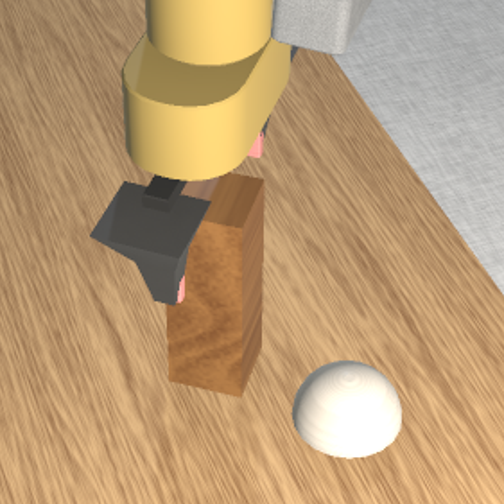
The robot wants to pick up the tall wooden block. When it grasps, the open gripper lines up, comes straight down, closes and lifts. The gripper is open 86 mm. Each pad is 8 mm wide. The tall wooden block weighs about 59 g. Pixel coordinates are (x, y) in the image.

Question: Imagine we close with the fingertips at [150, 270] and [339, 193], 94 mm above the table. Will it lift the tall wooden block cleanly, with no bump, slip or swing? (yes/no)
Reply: no
